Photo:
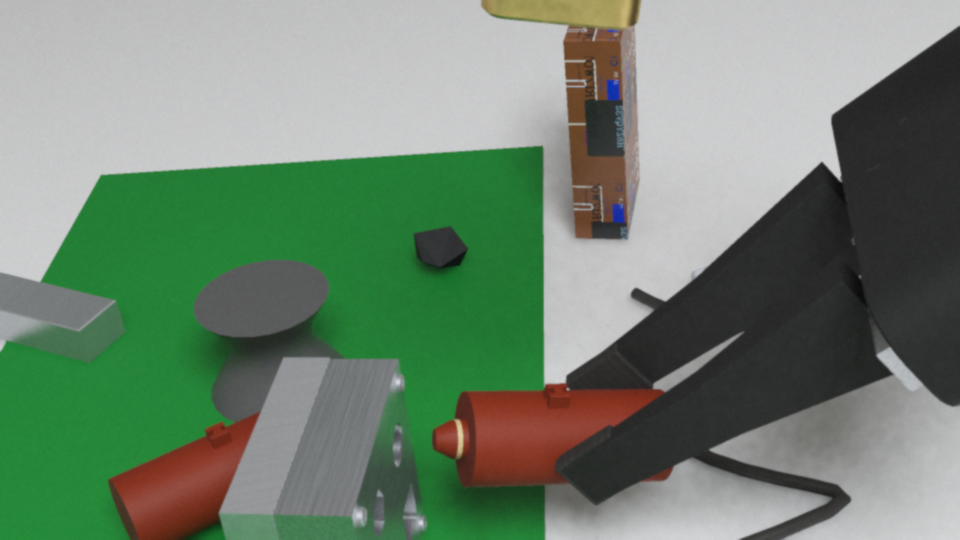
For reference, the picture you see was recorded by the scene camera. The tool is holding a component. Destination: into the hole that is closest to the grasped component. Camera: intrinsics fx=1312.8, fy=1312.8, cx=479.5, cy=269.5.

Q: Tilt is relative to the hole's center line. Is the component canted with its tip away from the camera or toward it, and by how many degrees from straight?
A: Tip toward the camera, 23°
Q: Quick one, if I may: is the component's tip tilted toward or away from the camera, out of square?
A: Toward
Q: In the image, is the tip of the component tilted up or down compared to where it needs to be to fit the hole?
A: down
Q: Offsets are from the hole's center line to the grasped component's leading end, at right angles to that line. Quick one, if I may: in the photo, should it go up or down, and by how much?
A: Down, 1.7 mm
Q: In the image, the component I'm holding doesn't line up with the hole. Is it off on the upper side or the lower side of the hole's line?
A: upper
